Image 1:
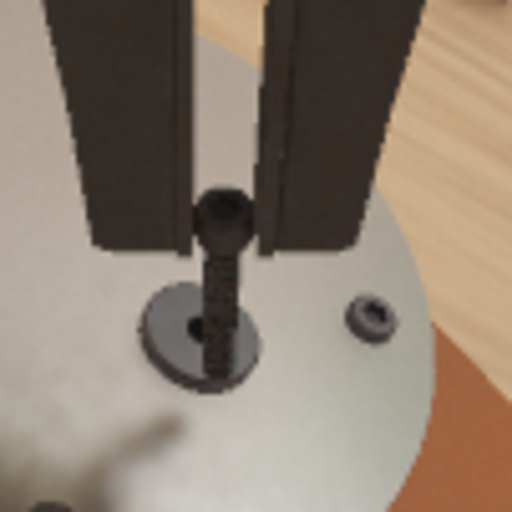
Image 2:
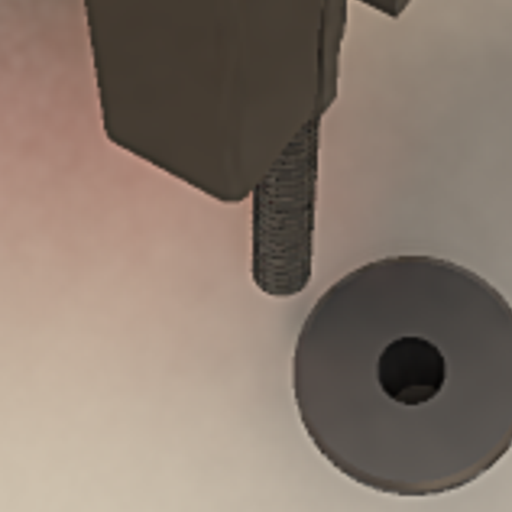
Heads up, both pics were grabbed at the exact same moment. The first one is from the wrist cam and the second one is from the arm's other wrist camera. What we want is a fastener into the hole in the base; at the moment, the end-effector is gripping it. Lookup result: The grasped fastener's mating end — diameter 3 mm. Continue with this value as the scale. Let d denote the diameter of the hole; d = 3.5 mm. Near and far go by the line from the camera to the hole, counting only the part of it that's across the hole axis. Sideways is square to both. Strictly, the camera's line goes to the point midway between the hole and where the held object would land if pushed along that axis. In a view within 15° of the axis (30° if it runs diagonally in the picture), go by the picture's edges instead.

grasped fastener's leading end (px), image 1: (218, 368)
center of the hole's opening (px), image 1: (203, 330)
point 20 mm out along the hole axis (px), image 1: (283, 192)
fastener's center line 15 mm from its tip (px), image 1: (222, 270)
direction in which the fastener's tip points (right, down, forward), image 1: [0.00, 0.56, 0.83]
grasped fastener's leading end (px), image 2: (281, 272)
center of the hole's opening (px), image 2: (411, 370)
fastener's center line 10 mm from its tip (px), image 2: (285, 158)
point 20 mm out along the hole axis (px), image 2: (393, 284)
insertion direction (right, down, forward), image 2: [0.11, 0.28, 0.95]
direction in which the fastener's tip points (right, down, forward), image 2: [0.00, 0.56, 0.83]
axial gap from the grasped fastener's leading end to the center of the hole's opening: 4.4 mm
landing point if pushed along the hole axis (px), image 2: (289, 291)
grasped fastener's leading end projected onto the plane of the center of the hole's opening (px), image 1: (202, 395)

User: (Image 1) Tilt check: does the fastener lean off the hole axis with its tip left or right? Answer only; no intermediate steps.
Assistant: right

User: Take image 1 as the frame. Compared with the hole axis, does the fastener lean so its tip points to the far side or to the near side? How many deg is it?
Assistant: 12 degrees to the far side

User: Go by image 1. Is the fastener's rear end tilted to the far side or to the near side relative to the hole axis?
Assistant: near side

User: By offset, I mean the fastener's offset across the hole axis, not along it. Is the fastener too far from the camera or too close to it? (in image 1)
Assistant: Too close to the camera, by 6.8 mm.

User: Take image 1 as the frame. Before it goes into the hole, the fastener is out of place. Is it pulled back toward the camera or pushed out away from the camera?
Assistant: Pulled back

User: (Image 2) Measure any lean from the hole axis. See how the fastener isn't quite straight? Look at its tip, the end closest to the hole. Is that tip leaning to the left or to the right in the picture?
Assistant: Left

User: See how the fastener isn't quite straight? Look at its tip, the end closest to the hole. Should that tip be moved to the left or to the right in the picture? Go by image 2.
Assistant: Right

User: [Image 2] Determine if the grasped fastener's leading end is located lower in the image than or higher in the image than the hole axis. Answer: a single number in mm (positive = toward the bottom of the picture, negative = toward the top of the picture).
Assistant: -4.2

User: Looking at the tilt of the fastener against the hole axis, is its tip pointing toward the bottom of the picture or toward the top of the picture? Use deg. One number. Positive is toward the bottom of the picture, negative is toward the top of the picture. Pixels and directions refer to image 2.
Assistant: 18

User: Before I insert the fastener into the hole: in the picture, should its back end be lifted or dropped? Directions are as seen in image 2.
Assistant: Dropped
